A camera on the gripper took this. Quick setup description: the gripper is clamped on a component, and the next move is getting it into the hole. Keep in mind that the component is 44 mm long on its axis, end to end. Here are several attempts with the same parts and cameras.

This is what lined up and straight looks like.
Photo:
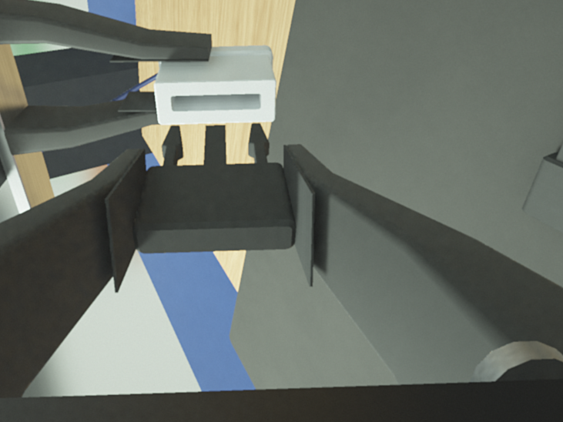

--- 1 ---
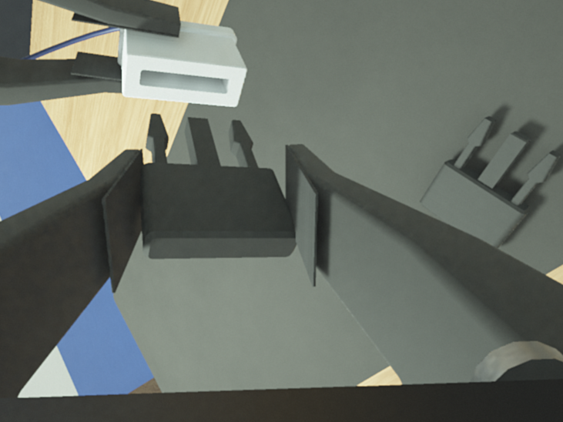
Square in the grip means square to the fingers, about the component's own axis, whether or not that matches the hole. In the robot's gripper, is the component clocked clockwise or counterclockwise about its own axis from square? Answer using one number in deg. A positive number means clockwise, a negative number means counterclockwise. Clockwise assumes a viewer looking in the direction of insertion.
14

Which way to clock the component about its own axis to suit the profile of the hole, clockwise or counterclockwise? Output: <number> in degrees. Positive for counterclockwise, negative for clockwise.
0
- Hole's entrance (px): (185, 82)
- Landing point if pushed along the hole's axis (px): (185, 82)
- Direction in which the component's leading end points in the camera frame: [-0.20, -0.62, 0.76]
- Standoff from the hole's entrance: 23.9 mm

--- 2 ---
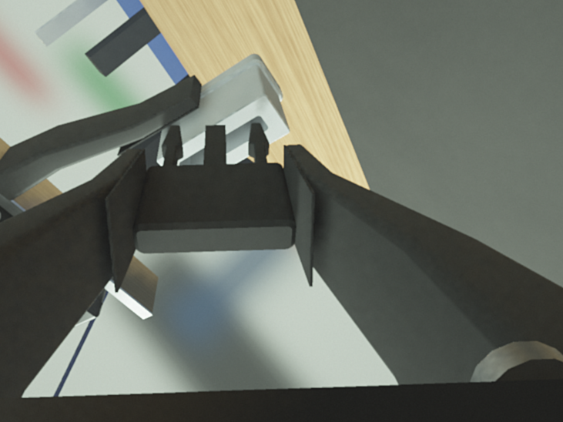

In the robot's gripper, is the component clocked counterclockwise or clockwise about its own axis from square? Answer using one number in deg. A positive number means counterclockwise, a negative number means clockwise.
0

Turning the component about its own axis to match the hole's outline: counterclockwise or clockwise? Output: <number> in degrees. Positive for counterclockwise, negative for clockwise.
32
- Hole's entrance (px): (222, 146)
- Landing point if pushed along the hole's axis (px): (215, 128)
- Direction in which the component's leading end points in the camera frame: [-0.02, -0.53, 0.85]
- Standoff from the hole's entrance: 2.1 mm

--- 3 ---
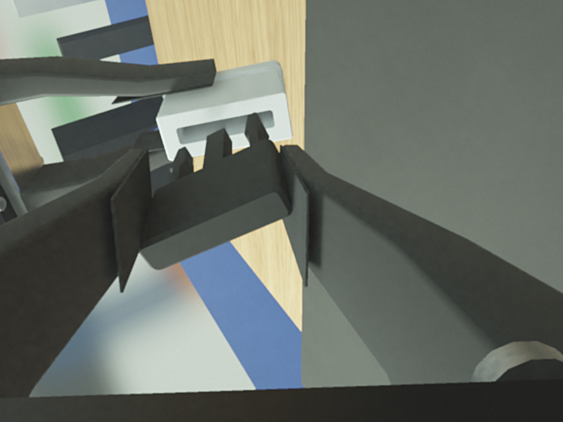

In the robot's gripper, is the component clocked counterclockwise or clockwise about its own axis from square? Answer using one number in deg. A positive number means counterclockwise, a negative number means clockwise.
27

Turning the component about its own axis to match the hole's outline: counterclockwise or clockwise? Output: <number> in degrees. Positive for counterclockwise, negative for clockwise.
-16
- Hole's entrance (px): (225, 127)
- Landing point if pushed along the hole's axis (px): (220, 131)
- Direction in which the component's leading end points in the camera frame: [0.01, -0.46, 0.89]
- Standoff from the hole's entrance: 4.8 mm

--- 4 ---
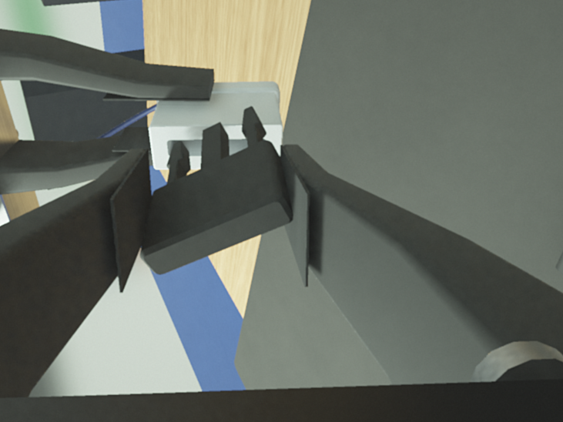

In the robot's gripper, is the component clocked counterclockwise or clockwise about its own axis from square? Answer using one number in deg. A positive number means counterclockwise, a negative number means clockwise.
27

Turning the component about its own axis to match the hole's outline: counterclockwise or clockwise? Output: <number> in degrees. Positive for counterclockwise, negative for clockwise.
-27
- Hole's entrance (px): (216, 147)
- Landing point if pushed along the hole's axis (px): (215, 129)
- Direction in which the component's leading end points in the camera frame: [-0.02, -0.53, 0.85]
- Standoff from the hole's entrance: 1.3 mm

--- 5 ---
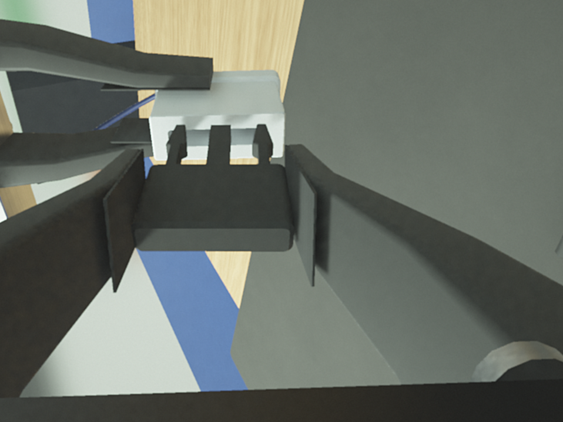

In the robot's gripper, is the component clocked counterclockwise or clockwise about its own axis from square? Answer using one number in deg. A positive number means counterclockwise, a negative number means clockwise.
0

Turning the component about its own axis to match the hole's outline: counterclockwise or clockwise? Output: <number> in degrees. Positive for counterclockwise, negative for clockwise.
0
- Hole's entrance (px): (218, 137)
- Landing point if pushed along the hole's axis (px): (221, 129)
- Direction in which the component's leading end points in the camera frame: [0.02, -0.53, 0.85]
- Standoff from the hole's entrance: 1.3 mm

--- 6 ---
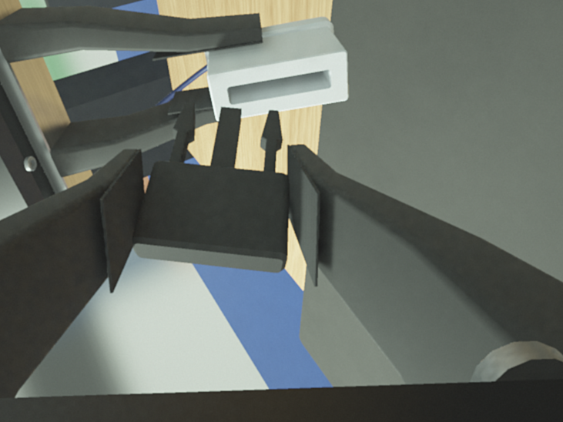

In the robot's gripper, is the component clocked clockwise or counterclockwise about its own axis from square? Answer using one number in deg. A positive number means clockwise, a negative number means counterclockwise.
2

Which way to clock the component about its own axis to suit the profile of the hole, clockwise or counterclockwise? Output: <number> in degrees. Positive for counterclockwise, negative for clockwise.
12
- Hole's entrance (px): (279, 87)
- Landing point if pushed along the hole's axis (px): (230, 103)
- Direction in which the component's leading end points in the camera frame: [0.11, -0.75, 0.66]
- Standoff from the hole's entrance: 5.8 mm

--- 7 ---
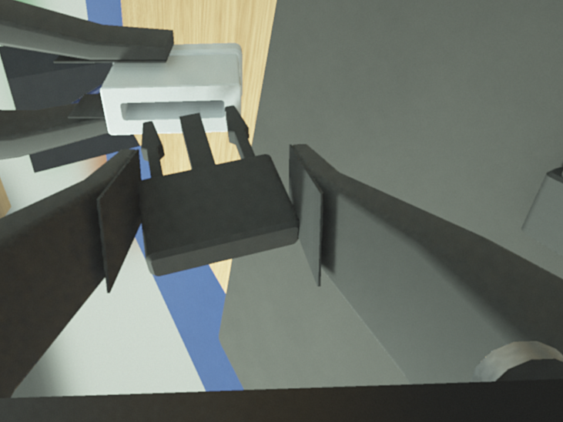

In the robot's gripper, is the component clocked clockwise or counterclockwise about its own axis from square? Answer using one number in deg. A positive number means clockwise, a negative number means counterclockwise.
-2

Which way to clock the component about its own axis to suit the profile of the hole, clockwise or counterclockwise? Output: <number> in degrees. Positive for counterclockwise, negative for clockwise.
-3
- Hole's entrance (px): (172, 110)
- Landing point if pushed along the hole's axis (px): (190, 114)
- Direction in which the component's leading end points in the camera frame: [-0.24, -0.66, 0.71]
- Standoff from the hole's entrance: 3.3 mm
